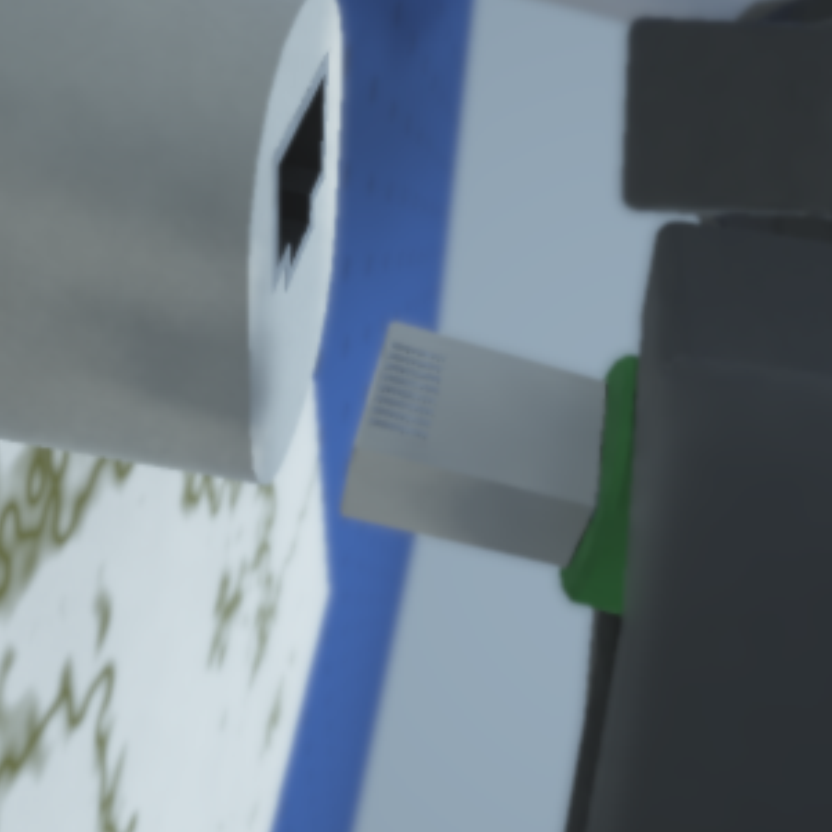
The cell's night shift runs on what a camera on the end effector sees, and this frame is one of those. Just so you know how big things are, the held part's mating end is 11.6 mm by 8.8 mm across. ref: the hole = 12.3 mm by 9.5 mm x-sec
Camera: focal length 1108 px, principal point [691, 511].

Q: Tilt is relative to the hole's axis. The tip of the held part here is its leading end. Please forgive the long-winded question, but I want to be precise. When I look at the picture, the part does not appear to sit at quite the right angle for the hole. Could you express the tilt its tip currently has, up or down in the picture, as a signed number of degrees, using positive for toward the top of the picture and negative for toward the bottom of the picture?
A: +4°
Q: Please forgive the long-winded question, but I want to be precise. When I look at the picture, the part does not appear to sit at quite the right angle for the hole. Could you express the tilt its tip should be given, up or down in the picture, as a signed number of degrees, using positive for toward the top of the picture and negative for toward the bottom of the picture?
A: -4°
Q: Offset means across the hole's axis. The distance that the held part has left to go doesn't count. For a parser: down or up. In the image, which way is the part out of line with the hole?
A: down
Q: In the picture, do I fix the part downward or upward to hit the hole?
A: Fix it upward in the picture.
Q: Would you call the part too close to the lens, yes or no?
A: Yes
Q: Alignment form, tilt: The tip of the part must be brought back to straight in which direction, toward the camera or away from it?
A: The tip must be brought back 3° away from the camera.
